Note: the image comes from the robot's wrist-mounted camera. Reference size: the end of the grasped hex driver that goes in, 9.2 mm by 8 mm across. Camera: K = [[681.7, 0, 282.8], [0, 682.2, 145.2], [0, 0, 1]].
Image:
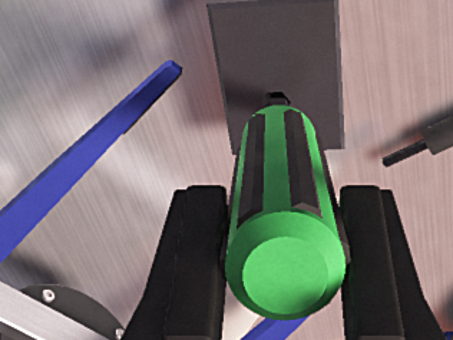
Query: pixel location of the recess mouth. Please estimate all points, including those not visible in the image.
(275, 103)
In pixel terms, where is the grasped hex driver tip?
(277, 110)
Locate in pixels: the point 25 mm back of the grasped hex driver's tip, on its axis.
(278, 131)
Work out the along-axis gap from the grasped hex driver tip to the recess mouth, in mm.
5.4 mm
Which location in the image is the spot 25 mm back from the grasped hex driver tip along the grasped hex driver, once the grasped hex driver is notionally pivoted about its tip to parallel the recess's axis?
(274, 160)
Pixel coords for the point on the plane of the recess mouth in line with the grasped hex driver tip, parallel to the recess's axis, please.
(278, 100)
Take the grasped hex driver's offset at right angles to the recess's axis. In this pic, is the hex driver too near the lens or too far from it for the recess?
Too near
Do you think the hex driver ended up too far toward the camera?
Yes
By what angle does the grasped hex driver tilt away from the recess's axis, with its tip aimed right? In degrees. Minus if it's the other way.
-1
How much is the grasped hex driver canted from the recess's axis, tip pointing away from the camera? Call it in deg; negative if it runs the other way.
21
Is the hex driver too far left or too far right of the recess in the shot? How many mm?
Right, 0.8 mm
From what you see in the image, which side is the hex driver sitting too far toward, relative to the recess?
The right
